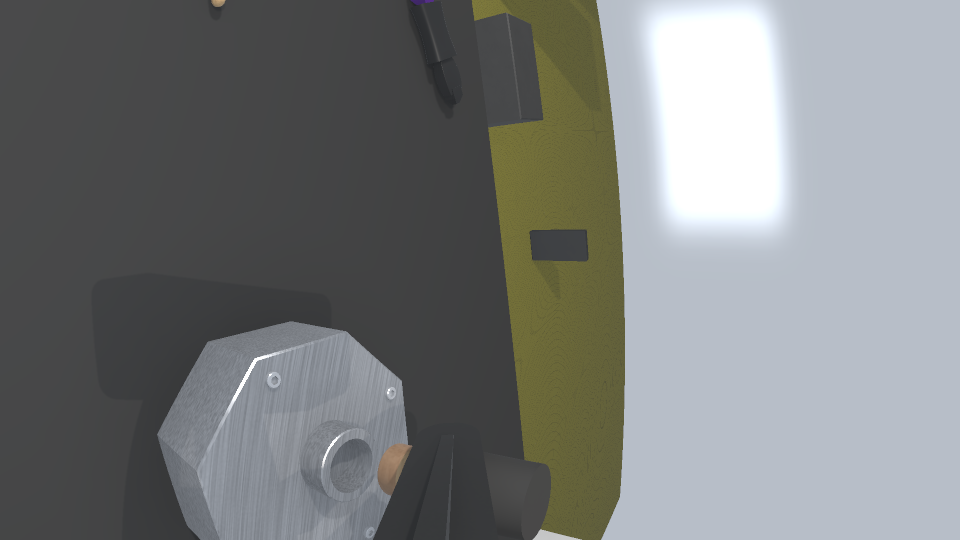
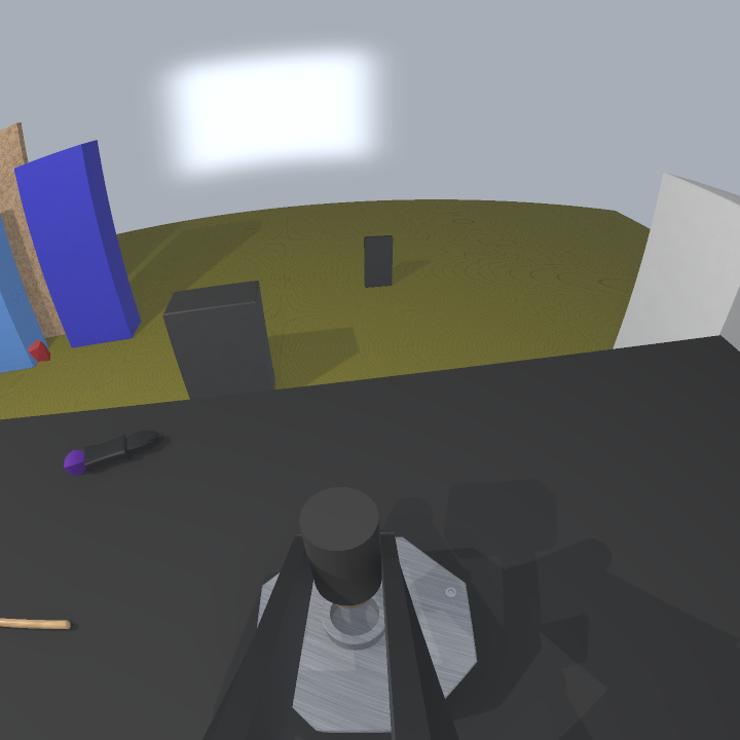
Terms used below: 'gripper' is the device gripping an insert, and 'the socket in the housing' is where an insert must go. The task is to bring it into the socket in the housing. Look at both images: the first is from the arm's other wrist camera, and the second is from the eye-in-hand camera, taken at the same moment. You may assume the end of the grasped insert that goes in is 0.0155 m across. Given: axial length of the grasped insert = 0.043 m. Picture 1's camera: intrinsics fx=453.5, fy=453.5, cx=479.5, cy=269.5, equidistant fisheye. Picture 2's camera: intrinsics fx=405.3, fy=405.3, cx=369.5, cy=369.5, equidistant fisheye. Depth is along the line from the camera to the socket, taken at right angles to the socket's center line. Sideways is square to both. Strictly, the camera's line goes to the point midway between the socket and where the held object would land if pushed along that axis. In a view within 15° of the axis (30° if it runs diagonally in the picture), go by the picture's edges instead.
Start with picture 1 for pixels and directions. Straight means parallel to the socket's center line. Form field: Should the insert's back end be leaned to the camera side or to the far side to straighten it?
The back end should be leaned 2° to the camera side.

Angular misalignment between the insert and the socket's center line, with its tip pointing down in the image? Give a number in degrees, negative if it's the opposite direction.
3

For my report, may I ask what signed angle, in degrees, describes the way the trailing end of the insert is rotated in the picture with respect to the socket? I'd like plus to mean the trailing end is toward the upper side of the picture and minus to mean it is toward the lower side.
+3°

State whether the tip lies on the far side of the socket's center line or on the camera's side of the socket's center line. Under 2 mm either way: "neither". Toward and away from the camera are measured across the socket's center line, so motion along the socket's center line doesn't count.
far side

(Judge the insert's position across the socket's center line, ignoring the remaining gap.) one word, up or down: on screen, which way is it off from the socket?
up

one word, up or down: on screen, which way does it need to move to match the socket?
down
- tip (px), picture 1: (394, 468)
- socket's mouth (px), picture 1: (352, 466)
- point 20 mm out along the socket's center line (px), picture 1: (404, 487)
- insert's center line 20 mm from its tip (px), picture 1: (455, 485)
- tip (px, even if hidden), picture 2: (350, 588)
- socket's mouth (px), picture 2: (354, 613)
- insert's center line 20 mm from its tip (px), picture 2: (345, 560)
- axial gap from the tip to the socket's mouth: 12.4 mm
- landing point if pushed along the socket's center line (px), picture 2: (351, 600)
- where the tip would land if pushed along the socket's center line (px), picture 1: (363, 456)

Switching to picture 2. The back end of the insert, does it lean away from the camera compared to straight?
Yes

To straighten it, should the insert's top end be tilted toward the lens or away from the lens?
Toward the lens, 4 degrees.
